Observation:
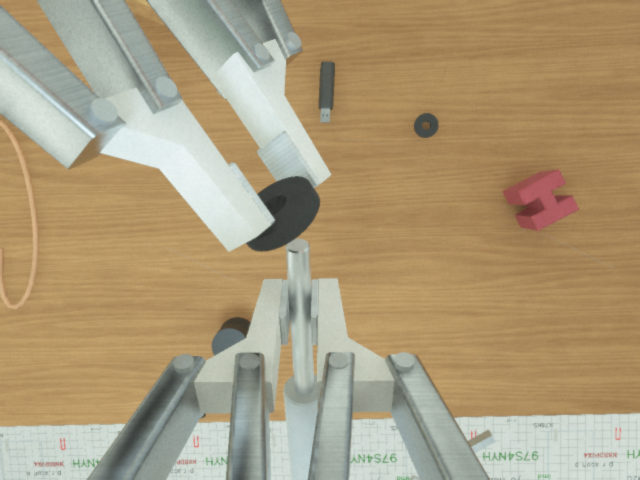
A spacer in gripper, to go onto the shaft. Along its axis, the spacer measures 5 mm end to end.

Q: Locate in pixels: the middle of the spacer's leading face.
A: [282, 219]

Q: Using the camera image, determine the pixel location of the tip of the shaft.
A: [297, 244]

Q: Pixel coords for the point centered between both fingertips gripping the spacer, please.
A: [283, 210]

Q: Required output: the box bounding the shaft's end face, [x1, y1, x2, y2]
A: [286, 238, 308, 250]

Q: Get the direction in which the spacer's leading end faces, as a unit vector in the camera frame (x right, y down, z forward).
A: [0.48, 0.67, 0.57]

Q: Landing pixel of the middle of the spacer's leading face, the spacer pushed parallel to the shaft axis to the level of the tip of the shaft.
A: [285, 250]

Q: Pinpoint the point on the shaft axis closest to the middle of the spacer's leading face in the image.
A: [296, 213]

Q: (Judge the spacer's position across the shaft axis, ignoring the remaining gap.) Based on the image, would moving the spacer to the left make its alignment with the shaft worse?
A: Yes

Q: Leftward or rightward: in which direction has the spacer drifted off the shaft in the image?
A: Leftward

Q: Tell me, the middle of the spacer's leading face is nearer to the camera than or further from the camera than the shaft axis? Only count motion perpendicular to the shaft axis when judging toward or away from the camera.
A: nearer

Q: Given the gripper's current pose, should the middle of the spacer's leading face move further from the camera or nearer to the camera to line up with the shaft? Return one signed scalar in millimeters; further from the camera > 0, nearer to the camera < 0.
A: +2.4

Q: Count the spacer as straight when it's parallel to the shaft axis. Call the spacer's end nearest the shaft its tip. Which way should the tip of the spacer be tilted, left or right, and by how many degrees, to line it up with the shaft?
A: Left, 29 degrees

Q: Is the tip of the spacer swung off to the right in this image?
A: Yes.

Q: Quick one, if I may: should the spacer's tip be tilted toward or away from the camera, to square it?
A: Toward

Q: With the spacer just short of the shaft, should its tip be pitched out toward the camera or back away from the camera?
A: Out toward the camera
